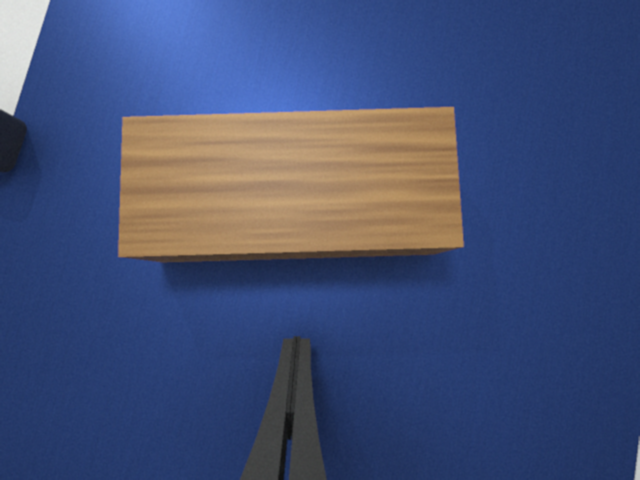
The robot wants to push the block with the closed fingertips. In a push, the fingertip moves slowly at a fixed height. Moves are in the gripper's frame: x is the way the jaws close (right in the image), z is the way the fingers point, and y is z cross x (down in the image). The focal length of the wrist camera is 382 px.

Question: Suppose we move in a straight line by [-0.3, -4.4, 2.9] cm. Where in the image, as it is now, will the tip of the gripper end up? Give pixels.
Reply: [291, 217]

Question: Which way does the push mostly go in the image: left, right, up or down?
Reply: up

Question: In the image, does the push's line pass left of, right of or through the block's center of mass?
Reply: Through it

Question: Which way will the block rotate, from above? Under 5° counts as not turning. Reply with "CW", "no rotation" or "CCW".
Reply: no rotation

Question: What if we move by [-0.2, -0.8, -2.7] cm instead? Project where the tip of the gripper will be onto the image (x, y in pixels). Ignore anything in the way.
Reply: [285, 390]

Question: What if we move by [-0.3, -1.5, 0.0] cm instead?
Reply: [288, 318]

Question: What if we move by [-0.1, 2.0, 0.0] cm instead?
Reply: [297, 384]

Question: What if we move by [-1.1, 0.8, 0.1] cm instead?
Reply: [271, 362]

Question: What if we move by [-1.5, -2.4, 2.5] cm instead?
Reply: [264, 264]

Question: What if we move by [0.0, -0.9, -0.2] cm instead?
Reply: [296, 335]
